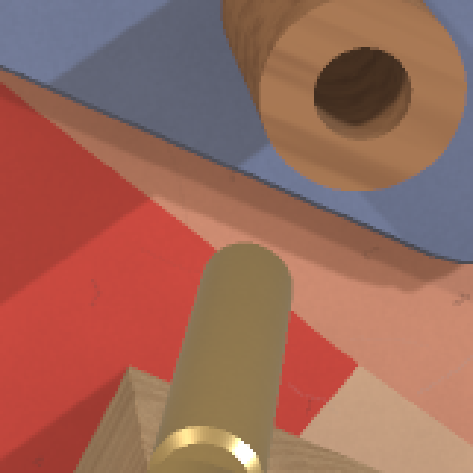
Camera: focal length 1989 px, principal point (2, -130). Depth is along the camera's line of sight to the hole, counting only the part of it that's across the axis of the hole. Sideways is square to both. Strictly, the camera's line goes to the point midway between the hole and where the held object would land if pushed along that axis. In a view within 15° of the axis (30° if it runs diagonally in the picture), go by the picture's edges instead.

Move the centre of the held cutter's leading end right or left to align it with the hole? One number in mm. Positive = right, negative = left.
17.4

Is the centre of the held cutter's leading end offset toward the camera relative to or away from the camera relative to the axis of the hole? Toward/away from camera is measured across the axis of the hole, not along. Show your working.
Leading end at (247, 283), hole at (363, 94)
Gap along the axis ≈ 10.7 mm
Pushed straight in, it lands at (231, 236)
Its miss has a component of 79.8 px away from the camera
Scale that way ≈ 9.51 px/mm
Offset = 79.8 / 9.51 = 8.4 mm
=> Away

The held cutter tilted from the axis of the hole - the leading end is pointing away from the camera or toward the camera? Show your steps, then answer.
Leading end at (247, 283)
30 mm back along its center line: (221, 408)
If it were straight, that would be at (301, 447)
The difference has a component of 61.4 px toward the camera
At about 11.5 px/mm, that's 61.4 / 11.5 = 5.3 mm
Its tail end leans asin(5.3 / 30) = 10° that way, so its leading end points away from the camera
=> Away

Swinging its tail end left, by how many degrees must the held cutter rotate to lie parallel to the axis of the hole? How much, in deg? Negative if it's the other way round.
-9

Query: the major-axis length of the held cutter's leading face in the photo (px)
74 px

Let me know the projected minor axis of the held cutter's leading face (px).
69 px

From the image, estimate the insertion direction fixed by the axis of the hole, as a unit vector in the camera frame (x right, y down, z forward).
[-0.02, -0.23, 0.97]

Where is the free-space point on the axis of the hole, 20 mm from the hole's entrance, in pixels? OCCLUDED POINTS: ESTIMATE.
(408, 171)

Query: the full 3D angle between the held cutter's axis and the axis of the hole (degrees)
13°
